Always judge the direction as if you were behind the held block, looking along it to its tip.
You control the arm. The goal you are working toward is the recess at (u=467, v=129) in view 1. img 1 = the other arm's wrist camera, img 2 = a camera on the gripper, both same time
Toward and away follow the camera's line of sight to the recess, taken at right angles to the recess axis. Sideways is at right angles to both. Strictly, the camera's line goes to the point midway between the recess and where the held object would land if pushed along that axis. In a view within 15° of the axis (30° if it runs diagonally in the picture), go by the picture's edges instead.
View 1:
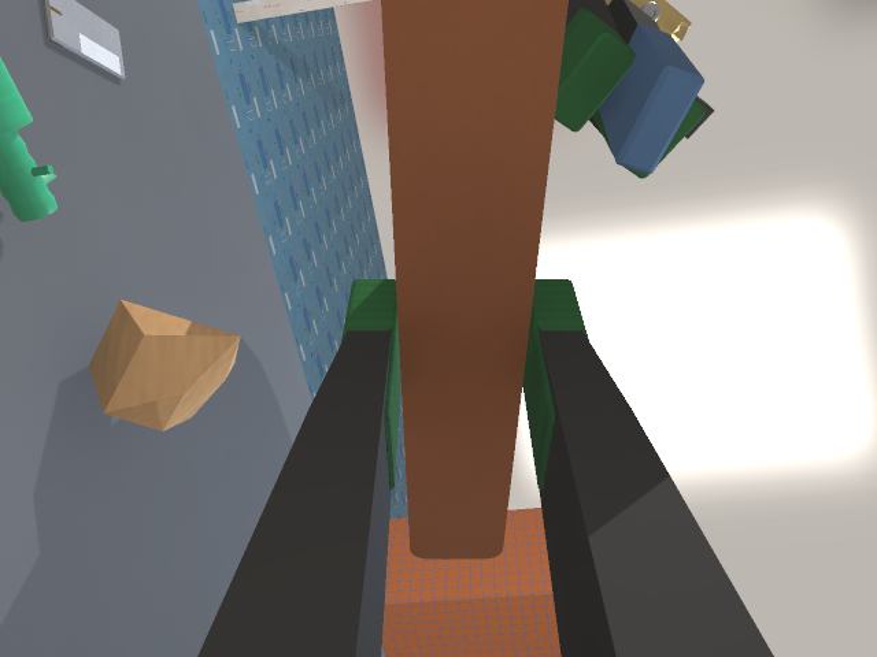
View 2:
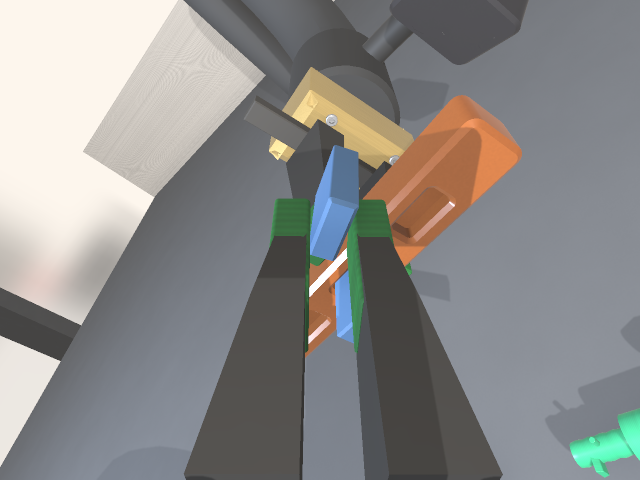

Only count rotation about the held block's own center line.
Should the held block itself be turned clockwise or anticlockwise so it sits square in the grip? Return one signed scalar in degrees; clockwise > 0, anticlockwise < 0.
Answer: -16
